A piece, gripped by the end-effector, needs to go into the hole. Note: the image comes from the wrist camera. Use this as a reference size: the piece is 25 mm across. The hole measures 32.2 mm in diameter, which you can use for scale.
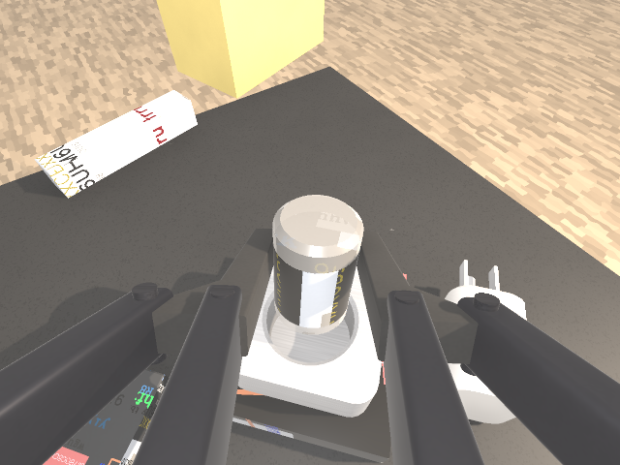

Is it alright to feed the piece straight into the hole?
No. Tilt the piece's back end 3 degrees to the left and 9 degrees nearer to the camera, pivoting on its bottom. Then guide it straight in.
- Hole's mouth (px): (310, 316)
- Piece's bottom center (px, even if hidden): (310, 305)
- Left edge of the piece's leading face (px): (280, 304)
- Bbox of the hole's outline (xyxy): [266, 277, 354, 361]
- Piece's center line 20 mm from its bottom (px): (314, 268)
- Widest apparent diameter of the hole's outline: 89 px
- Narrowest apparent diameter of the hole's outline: 83 px
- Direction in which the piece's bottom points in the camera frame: [-0.05, 0.72, 0.69]
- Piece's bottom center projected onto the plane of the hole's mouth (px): (310, 313)
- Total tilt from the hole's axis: 10 degrees
